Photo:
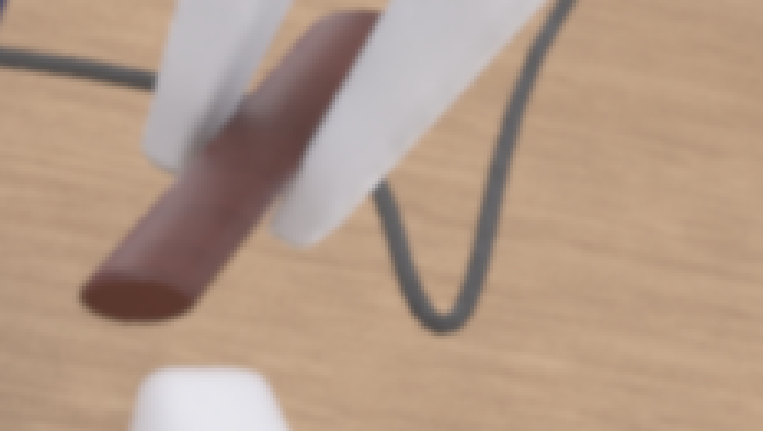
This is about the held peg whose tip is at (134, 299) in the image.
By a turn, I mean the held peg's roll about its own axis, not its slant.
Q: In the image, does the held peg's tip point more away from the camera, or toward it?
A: Toward
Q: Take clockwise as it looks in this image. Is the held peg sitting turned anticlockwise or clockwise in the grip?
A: Anticlockwise
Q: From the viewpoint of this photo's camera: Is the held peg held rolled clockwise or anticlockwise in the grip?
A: Anticlockwise
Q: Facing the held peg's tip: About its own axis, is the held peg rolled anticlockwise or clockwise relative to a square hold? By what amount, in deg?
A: 31.2 deg anticlockwise
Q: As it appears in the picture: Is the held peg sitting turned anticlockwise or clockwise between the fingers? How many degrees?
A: 31.2 deg anticlockwise
